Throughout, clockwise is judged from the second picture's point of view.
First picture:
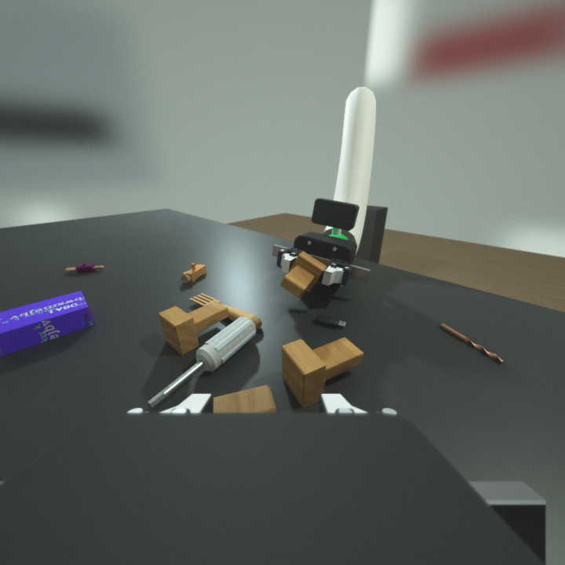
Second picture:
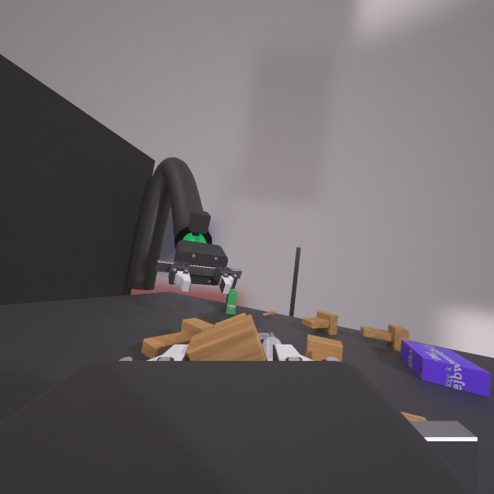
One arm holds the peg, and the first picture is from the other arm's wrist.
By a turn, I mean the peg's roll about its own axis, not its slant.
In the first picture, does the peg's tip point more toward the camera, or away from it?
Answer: Toward

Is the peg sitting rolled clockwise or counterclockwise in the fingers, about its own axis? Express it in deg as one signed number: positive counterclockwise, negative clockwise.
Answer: 20
